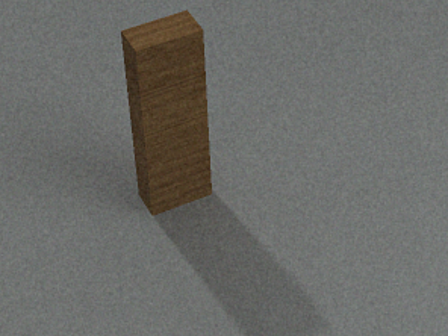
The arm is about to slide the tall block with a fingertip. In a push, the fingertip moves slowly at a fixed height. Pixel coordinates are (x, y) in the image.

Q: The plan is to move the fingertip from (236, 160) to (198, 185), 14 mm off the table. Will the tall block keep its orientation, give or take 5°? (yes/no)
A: no
